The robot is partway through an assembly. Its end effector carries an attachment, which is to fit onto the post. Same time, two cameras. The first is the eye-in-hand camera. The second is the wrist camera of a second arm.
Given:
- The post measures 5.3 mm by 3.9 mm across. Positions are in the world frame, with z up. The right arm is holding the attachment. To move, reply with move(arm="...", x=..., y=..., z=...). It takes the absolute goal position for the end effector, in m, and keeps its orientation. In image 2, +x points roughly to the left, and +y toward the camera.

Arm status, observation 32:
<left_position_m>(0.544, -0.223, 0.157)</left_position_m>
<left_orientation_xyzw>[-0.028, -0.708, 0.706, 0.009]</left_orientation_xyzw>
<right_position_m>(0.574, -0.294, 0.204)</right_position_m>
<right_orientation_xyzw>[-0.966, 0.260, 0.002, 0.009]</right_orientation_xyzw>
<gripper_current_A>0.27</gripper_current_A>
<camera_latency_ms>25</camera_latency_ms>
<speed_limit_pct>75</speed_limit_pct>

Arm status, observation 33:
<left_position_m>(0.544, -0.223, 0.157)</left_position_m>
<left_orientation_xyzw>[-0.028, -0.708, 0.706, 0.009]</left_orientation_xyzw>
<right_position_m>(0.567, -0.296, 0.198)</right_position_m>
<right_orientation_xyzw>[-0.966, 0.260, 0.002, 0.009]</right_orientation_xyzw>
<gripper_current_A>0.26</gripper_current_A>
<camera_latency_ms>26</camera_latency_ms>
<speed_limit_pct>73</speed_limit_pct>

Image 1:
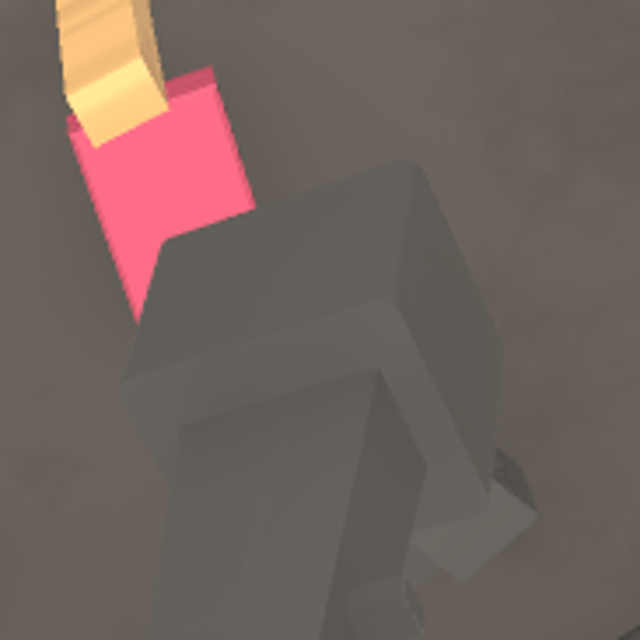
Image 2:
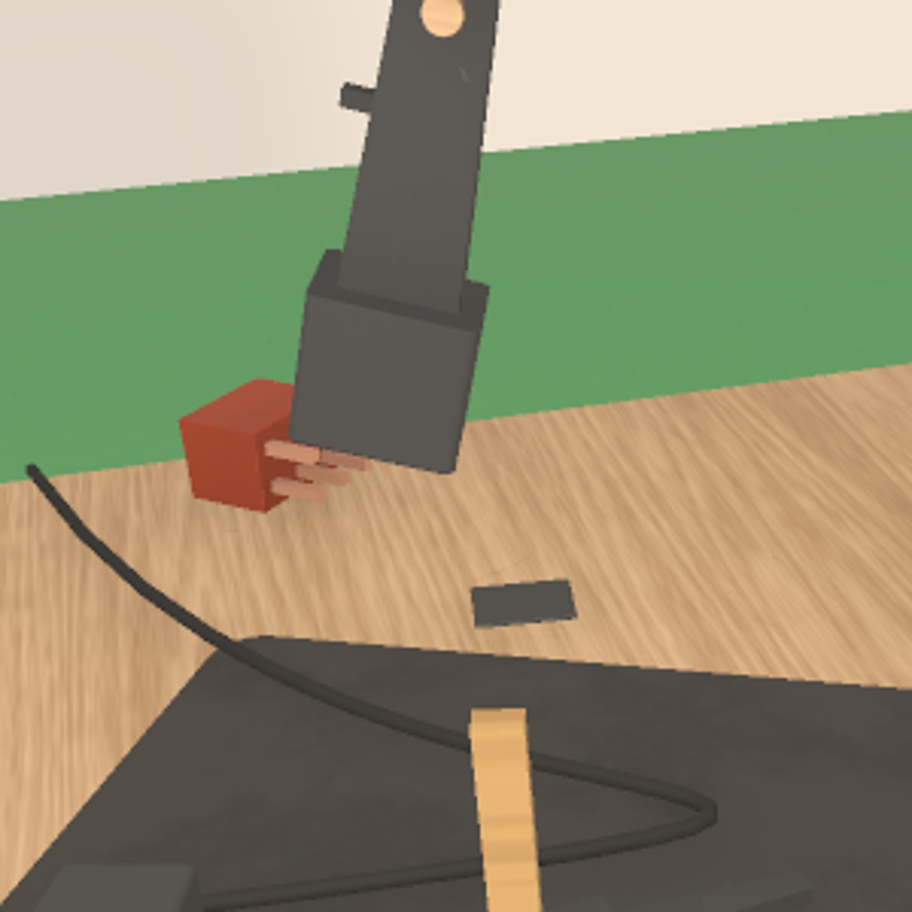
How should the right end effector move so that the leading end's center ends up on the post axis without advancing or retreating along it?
move(arm="right", x=0.558, y=-0.291, z=0.198)
